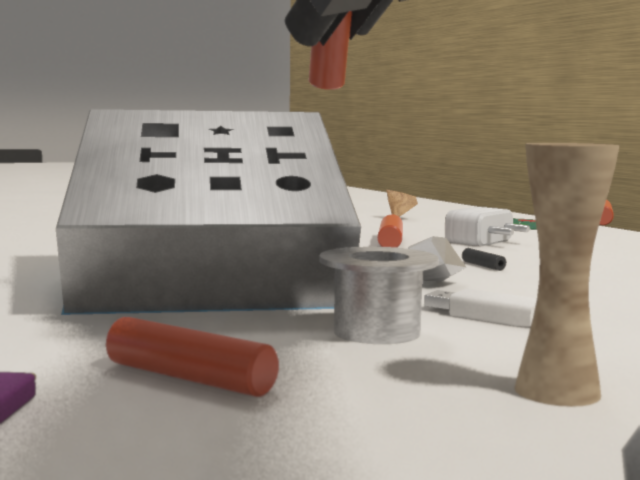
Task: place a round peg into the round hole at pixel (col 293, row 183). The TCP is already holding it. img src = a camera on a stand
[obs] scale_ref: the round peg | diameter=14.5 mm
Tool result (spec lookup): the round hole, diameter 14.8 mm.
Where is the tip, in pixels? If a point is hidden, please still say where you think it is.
(326, 84)

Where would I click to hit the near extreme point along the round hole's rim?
(292, 191)

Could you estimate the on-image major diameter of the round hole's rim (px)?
36

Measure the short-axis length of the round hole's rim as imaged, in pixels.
16

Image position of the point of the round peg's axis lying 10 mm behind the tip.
(328, 59)

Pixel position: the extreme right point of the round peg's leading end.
(341, 85)

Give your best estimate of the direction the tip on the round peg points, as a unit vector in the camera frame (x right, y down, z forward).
[-0.08, 0.86, 0.50]

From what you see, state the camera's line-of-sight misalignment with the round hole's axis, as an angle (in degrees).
64

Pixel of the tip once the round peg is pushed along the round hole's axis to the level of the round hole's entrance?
(320, 173)

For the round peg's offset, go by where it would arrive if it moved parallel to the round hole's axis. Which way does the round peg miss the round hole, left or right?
right

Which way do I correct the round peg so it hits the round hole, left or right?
left

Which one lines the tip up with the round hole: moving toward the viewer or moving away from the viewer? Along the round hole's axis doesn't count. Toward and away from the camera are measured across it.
toward

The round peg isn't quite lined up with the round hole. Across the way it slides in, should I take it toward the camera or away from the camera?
toward

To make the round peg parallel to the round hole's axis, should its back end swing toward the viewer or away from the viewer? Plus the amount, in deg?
1° away

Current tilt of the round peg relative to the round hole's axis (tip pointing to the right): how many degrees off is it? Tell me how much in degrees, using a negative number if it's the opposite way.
-1
